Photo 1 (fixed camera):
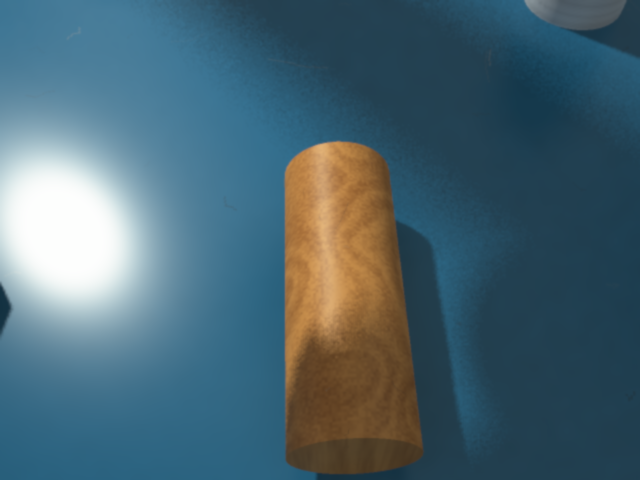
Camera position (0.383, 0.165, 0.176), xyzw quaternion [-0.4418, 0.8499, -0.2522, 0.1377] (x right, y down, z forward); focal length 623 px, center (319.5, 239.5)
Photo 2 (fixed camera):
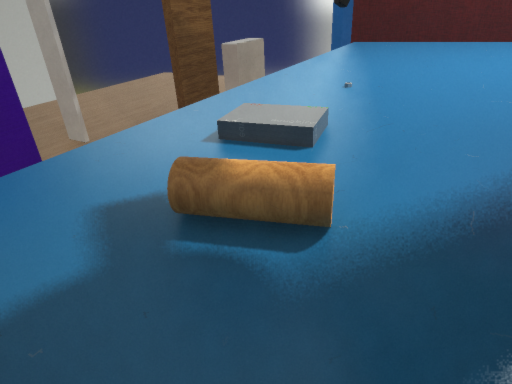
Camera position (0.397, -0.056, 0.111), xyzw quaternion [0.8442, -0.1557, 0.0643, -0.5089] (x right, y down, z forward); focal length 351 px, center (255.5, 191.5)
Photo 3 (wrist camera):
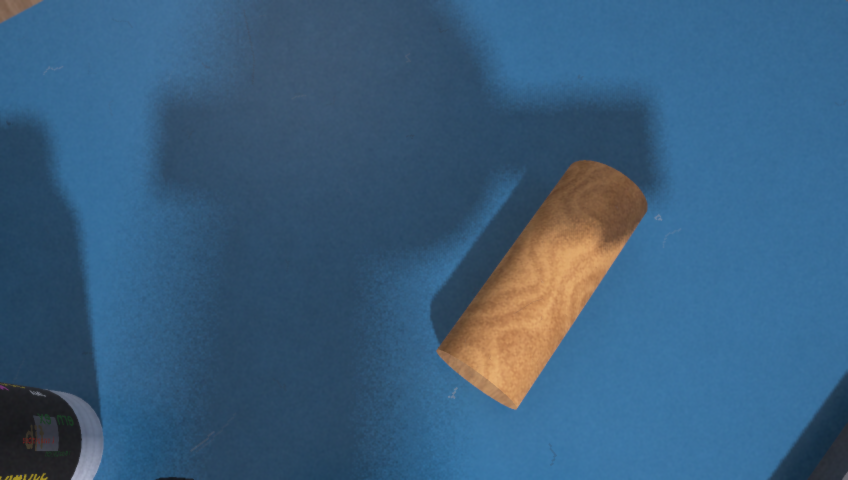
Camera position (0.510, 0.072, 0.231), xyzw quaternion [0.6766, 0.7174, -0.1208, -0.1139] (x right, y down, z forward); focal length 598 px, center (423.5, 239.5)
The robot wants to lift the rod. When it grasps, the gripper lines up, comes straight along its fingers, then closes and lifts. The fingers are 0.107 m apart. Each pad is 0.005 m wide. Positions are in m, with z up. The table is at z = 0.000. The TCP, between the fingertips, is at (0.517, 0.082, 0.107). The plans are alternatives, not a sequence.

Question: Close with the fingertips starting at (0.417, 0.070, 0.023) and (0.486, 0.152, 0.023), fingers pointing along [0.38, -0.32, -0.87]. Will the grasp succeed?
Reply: Yes.

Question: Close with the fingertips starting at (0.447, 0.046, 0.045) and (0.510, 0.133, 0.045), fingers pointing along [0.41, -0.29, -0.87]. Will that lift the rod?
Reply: No

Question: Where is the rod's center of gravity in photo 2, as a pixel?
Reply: (253, 190)

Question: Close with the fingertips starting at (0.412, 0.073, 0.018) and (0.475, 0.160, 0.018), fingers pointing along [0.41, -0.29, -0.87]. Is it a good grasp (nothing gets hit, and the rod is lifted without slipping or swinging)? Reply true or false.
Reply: true

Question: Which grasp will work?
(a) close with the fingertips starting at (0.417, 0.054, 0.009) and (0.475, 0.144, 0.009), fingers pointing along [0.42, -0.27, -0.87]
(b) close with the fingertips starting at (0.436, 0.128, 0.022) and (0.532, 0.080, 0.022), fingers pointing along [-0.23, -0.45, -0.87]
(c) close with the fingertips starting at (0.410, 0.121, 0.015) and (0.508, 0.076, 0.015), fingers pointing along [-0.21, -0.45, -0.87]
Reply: (a)

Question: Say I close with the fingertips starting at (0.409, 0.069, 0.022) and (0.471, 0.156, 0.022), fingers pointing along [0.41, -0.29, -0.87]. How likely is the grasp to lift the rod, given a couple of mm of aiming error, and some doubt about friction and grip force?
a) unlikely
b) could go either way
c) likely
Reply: b

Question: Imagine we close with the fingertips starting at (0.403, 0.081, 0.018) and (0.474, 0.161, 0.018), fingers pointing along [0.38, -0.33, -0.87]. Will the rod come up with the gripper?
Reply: Yes

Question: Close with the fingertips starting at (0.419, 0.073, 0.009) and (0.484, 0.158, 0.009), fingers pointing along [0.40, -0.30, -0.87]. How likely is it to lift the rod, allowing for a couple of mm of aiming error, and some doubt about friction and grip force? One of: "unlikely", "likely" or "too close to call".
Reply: likely

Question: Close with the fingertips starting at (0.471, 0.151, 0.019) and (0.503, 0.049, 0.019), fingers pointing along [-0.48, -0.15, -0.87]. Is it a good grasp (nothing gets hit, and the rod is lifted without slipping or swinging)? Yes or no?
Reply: No

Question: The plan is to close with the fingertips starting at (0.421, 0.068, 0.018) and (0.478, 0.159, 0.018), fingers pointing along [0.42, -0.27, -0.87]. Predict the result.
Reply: It's held firmly, and lifts cleanly.
